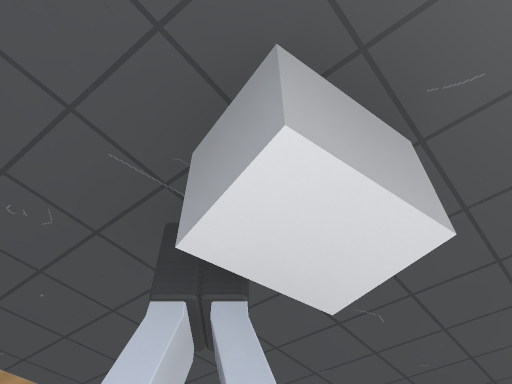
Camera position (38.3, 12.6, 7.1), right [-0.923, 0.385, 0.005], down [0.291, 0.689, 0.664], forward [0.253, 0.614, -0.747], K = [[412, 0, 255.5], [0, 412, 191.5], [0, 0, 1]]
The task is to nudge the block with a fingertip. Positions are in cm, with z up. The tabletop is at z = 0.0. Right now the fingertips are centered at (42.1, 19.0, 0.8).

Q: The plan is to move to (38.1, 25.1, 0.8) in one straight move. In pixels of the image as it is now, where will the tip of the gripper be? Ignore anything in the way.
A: (422, 340)

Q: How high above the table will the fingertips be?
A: 0.8 cm

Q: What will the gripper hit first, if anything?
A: Nothing
